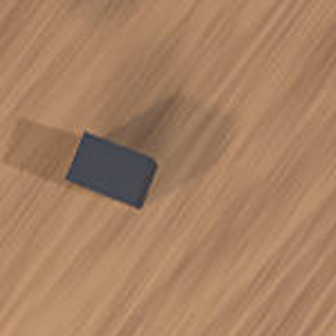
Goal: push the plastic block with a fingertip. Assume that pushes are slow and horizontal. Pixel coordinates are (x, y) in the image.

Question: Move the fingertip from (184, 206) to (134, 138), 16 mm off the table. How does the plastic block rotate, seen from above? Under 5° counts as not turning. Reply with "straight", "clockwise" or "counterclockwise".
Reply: counterclockwise

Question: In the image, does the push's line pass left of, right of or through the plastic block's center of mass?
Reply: Right of it

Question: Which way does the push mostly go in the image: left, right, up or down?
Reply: up
